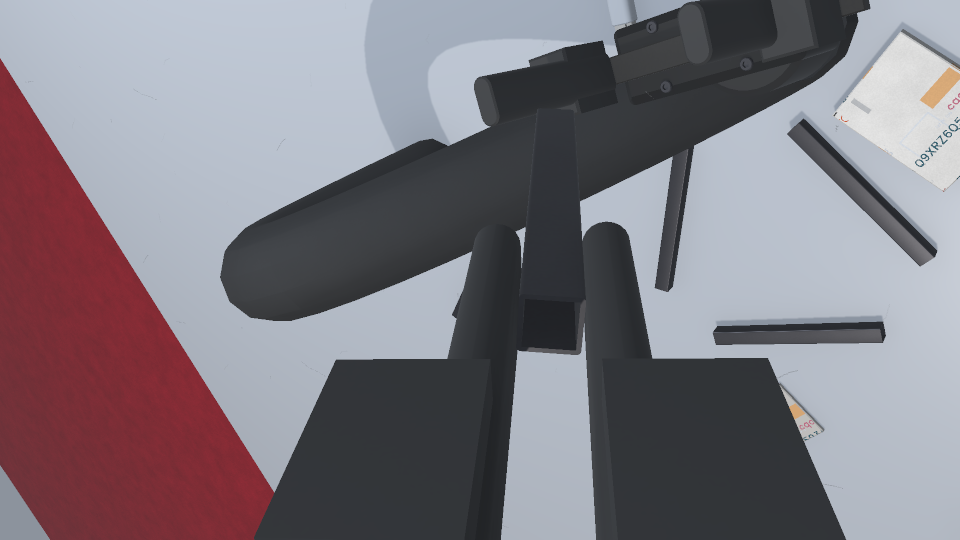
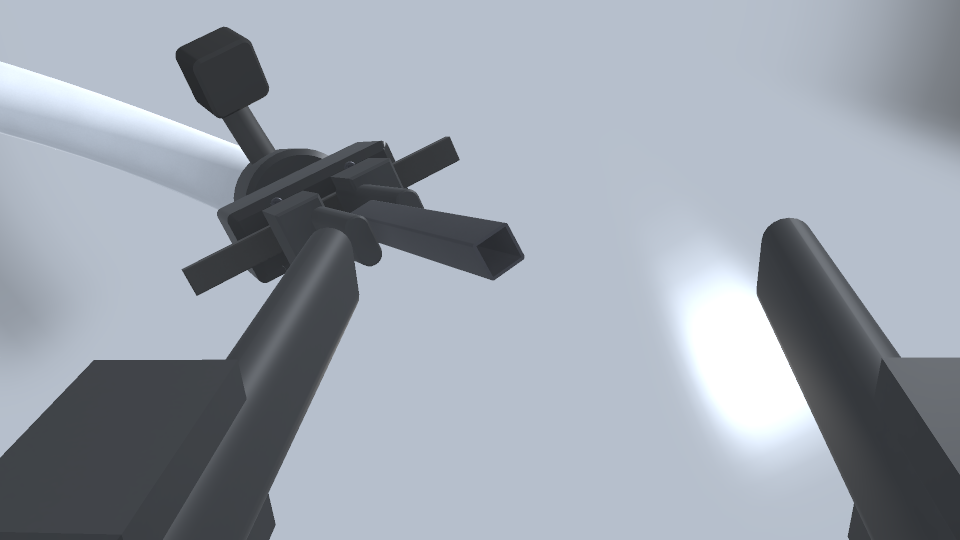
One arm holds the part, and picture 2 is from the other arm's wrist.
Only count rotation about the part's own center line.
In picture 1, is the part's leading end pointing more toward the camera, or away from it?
Away
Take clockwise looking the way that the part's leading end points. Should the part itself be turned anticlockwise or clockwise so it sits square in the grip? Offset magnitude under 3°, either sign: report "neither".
Anticlockwise
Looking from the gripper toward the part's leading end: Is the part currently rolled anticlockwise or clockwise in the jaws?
Clockwise
